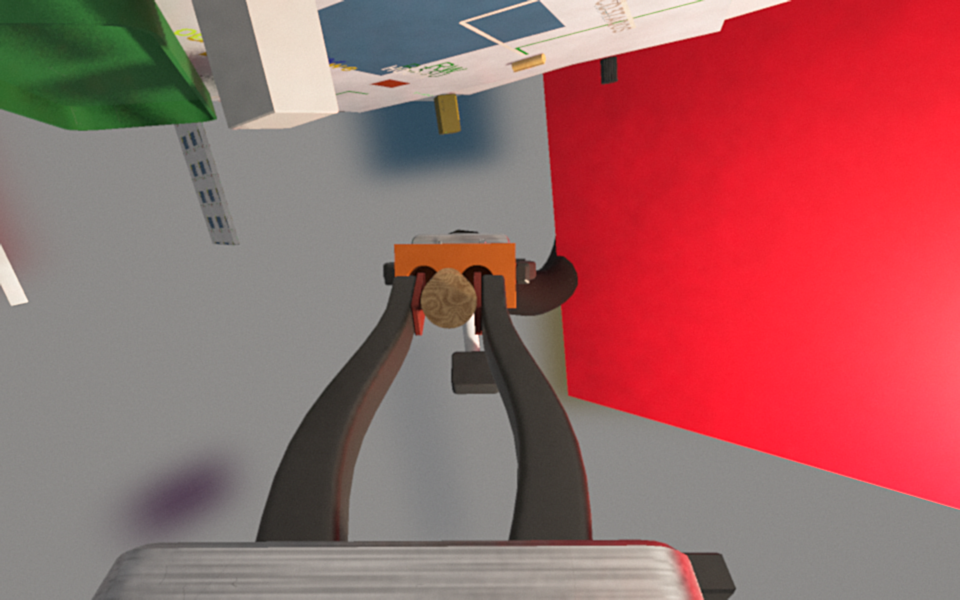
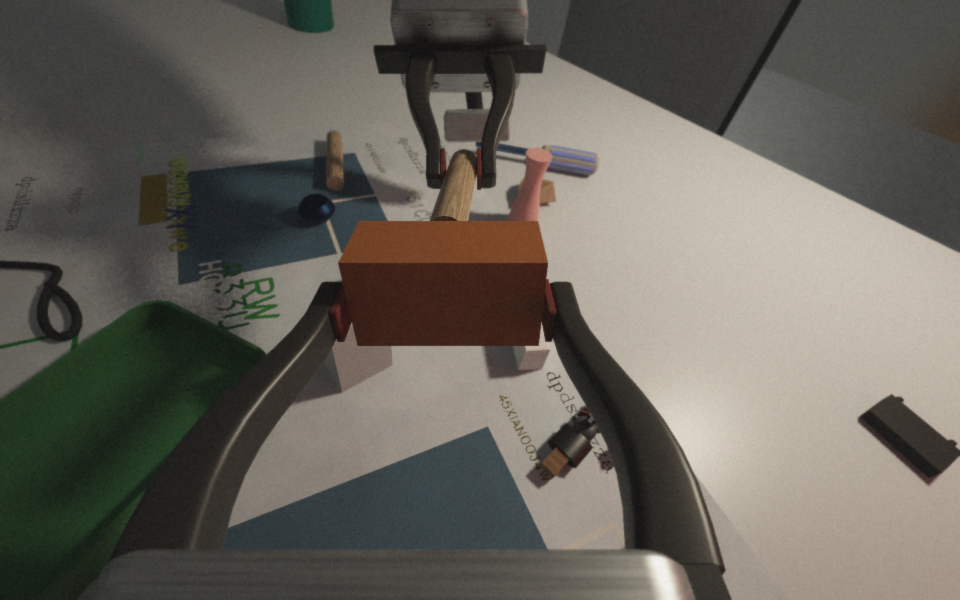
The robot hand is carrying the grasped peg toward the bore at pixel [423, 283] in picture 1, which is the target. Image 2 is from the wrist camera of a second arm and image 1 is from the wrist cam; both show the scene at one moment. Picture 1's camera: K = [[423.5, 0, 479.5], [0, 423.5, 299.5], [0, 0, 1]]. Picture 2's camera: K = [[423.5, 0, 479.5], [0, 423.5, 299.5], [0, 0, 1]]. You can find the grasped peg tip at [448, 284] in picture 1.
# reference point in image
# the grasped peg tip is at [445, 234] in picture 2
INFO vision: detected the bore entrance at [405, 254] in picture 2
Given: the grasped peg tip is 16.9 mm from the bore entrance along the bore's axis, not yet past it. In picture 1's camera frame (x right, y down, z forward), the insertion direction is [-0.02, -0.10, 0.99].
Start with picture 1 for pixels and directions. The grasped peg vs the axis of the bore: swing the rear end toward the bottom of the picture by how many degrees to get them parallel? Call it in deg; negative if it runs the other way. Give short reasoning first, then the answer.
Tip at [448, 284]
50 mm back along its center line: [448, 291]
If it were straight, that would be at [441, 292]
The difference has a component of 1.1 px toward the top of the picture
At about 2.68 px/mm, that's 1.1 / 2.68 = 0.4 mm
Its rear end leans asin(0.4 / 50) = 0° that way
So: 0
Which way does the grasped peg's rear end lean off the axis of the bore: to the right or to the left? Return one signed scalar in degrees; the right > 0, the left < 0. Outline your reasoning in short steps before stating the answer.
Tip at [448, 284]
50 mm back along its center line: [448, 291]
If it were straight, that would be at [441, 292]
The difference has a component of 7.6 px to the right
At about 2.69 px/mm, that's 7.6 / 2.69 = 2.8 mm
Its rear end leans asin(2.8 / 50) = 3° that way, so its tip points to the left
So: 3
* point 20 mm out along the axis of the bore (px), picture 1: [418, 285]
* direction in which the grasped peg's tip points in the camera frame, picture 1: [-0.07, -0.09, 0.99]
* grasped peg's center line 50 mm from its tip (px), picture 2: [457, 187]
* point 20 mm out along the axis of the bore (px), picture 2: [412, 229]
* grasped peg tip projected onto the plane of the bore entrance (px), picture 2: [442, 255]
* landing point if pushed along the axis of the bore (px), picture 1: [450, 282]
